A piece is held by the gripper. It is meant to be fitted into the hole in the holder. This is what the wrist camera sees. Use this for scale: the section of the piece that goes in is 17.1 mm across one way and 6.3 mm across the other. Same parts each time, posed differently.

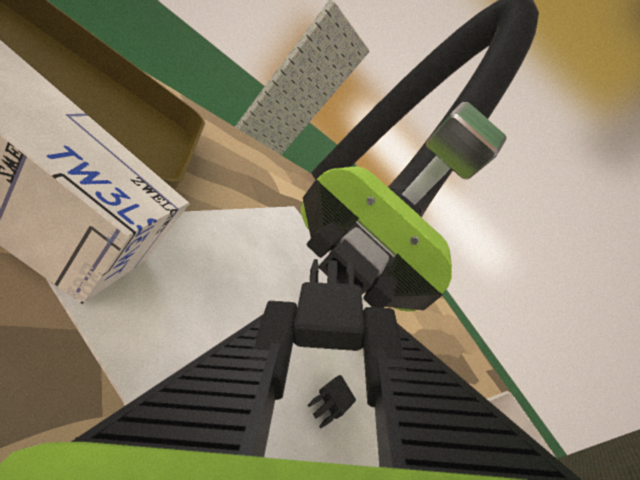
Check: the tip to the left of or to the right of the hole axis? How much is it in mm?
Left, 2.6 mm

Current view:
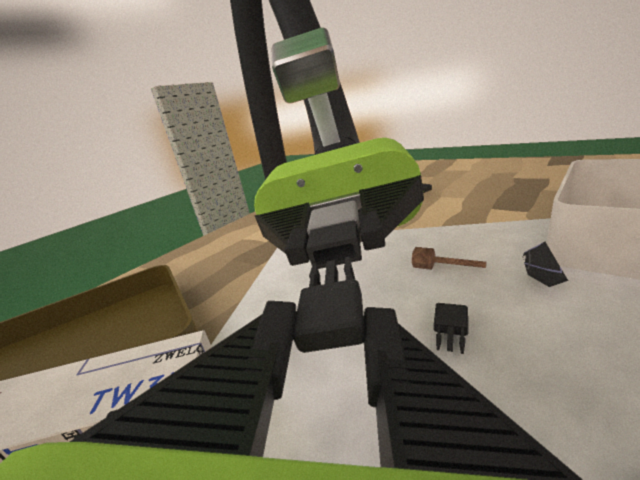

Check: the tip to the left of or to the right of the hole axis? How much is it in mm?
Left, 0.4 mm

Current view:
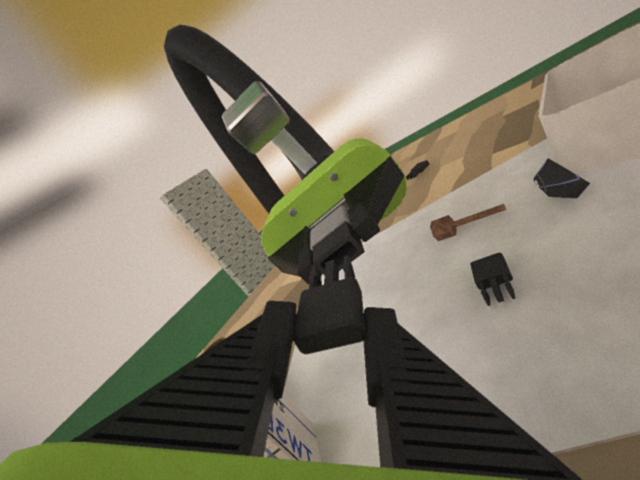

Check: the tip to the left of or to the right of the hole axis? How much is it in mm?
Left, 3.1 mm

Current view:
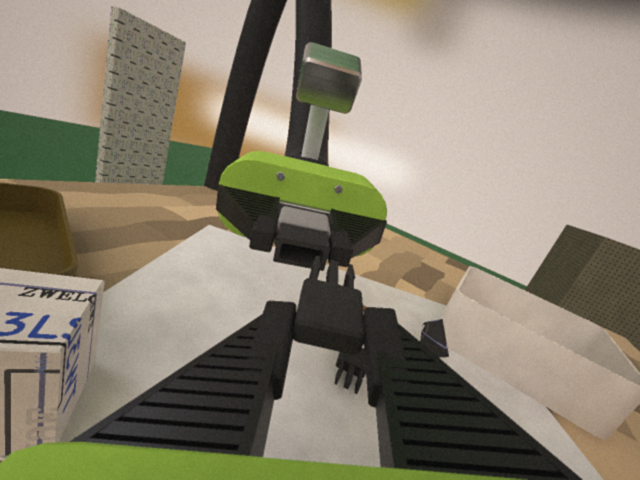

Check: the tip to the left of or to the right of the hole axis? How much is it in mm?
Right, 12.6 mm

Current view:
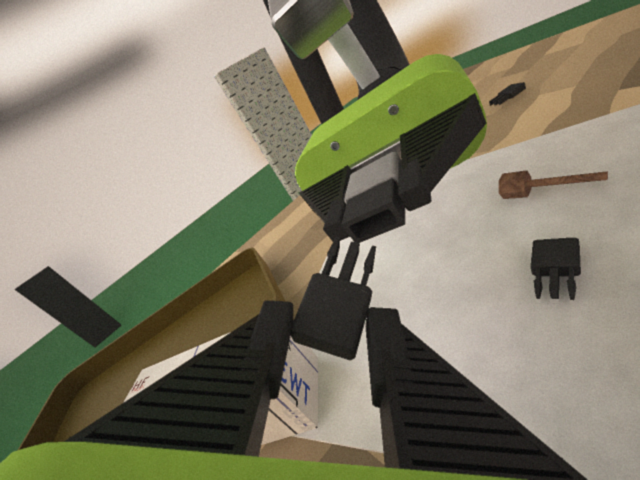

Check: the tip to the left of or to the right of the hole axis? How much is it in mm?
Left, 5.2 mm

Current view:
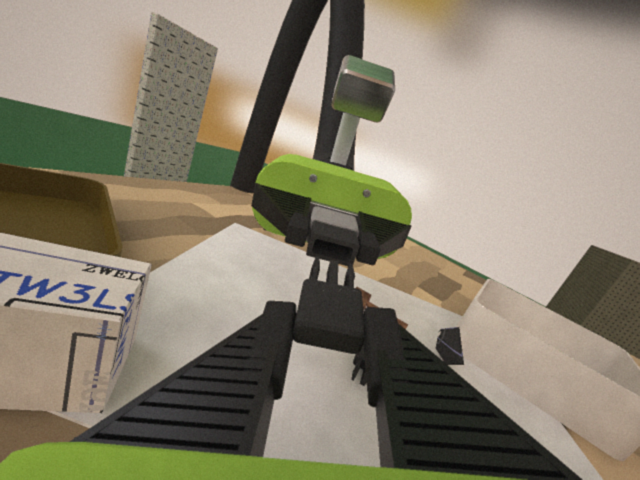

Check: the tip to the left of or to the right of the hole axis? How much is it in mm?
Left, 0.1 mm

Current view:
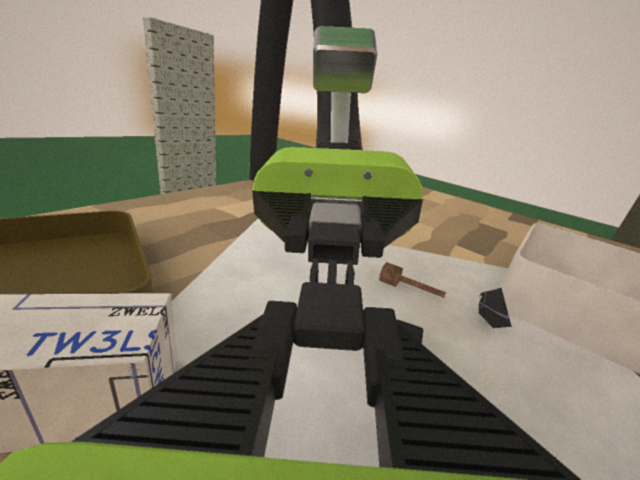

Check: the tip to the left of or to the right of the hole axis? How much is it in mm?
0.0 mm

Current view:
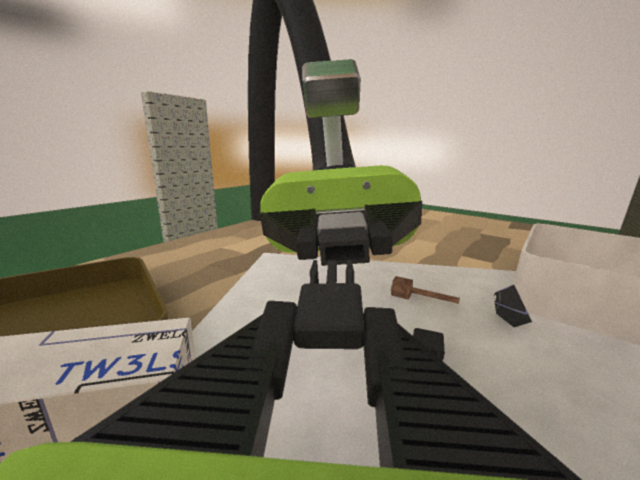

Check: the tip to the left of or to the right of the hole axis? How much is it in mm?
Left, 5.6 mm
